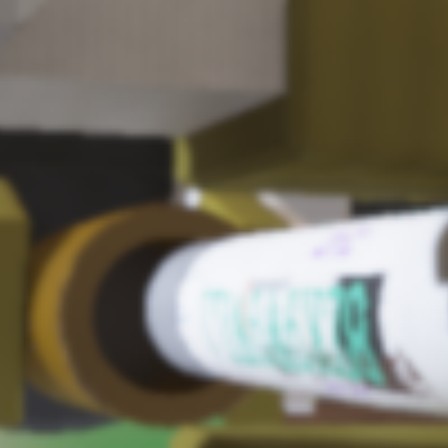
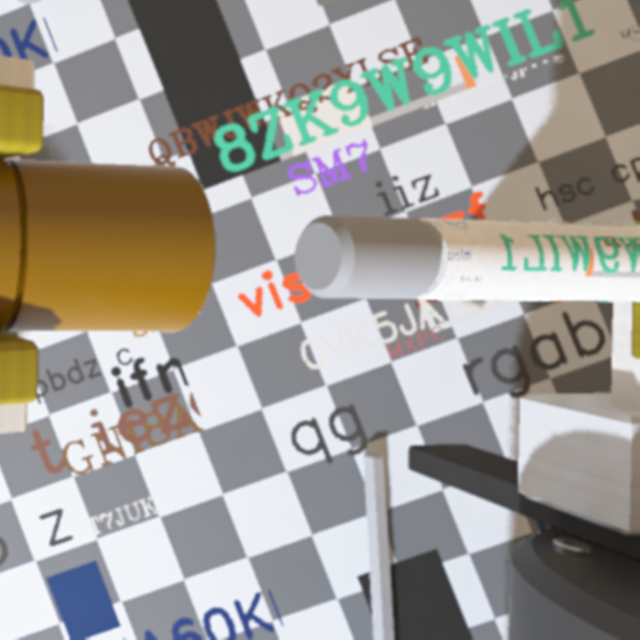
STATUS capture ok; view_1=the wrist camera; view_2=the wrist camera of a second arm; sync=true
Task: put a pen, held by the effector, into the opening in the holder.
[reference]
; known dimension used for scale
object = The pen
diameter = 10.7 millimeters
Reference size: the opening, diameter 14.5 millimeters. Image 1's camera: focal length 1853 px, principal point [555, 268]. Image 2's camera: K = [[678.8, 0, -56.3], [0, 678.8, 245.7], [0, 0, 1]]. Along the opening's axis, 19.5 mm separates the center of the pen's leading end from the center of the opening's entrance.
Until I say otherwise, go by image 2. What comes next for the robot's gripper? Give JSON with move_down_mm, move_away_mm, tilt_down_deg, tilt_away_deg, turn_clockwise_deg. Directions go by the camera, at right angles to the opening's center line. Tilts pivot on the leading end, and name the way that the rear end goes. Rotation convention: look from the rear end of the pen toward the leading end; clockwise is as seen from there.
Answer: {"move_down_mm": -0.6, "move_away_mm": 0.6, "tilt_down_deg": 0, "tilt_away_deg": 0, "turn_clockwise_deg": 0}
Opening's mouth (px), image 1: [172, 315]
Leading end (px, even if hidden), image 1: [211, 308]
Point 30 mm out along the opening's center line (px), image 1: [247, 315]
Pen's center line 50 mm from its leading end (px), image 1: [395, 312]
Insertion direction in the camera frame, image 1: [-0.38, 0.02, 0.92]
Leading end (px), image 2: [316, 256]
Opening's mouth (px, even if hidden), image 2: [173, 249]
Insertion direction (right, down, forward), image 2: [-0.99, -0.02, -0.15]
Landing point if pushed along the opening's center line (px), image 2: [175, 253]
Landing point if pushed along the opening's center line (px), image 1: [166, 309]
